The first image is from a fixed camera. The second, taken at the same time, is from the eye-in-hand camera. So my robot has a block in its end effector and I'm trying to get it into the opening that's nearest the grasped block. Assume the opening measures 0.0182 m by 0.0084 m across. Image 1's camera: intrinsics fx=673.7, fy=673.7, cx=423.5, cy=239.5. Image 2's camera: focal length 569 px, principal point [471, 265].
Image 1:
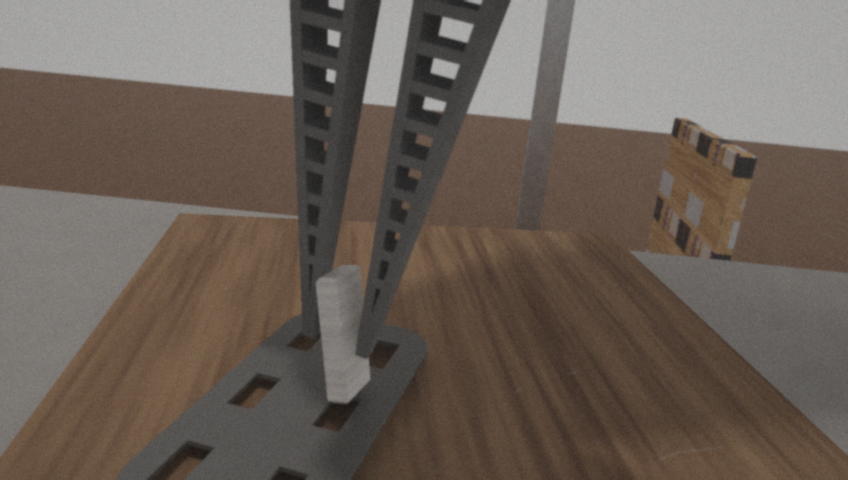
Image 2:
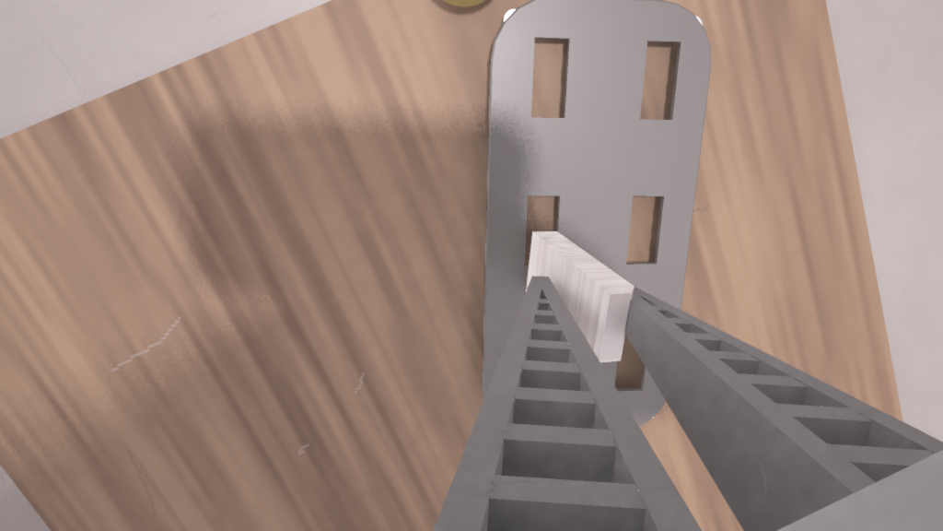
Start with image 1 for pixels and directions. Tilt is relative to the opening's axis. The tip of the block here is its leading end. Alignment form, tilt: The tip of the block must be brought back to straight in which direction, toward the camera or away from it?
The tip must be brought back 9° away from the camera.

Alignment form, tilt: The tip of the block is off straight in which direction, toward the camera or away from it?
The tip is off straight by 9° toward the camera.

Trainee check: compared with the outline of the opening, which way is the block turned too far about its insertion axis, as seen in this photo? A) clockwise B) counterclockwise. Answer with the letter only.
A

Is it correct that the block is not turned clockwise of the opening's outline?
No

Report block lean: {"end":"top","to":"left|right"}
{"end":"top","to":"left"}

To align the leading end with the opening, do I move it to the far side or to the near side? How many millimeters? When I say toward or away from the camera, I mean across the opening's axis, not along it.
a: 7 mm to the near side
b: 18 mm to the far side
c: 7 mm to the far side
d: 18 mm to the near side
a

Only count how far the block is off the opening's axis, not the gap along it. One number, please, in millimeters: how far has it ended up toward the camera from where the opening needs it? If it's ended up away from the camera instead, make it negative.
-7 mm

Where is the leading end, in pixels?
[350, 392]

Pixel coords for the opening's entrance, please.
[337, 411]

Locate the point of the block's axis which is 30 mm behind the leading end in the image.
[341, 298]

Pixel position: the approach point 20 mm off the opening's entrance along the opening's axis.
[340, 352]

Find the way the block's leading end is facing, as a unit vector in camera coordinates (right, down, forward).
[0.07, 0.98, 0.21]

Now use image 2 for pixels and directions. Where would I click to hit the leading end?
[539, 261]

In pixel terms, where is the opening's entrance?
[542, 231]

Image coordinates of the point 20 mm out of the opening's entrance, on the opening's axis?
[561, 250]

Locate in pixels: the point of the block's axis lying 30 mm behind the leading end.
[594, 309]

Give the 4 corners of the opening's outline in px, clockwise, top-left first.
[527, 195], [560, 195], [556, 265], [524, 265]

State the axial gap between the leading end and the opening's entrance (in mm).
2 mm

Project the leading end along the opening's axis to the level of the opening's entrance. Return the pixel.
[537, 258]

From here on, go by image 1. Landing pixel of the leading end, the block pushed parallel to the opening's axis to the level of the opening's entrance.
[349, 399]

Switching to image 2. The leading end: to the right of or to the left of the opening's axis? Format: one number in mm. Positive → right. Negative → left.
-1
